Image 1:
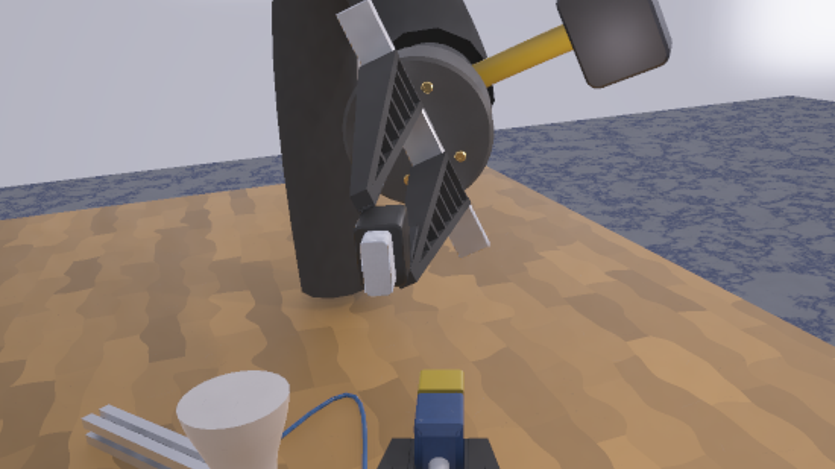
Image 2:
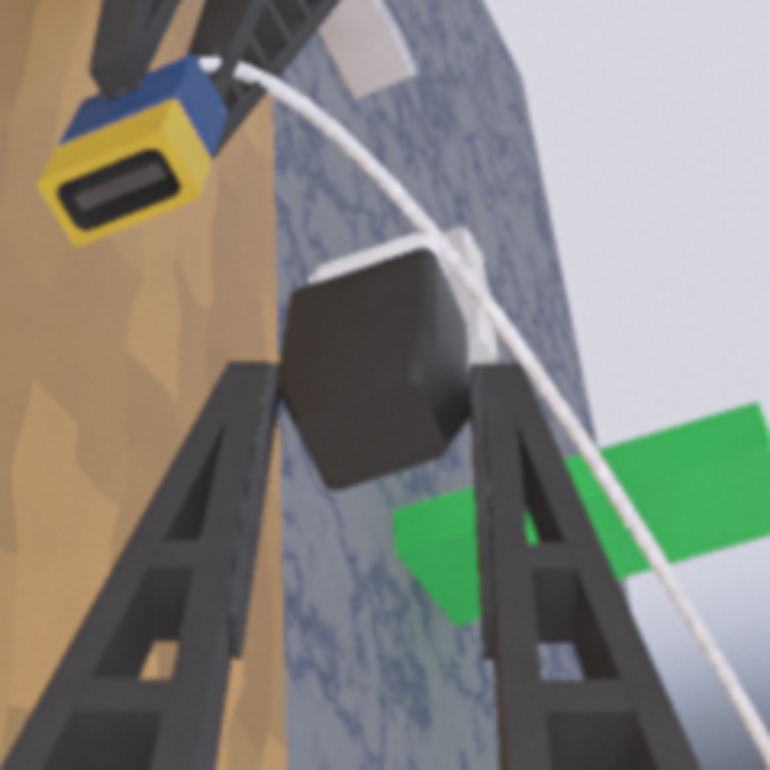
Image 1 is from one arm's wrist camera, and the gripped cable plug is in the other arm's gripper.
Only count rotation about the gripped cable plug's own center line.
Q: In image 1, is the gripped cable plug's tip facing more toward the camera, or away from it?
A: Toward

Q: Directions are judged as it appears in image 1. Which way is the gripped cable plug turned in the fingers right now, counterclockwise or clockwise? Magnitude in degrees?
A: Clockwise, 21.4°
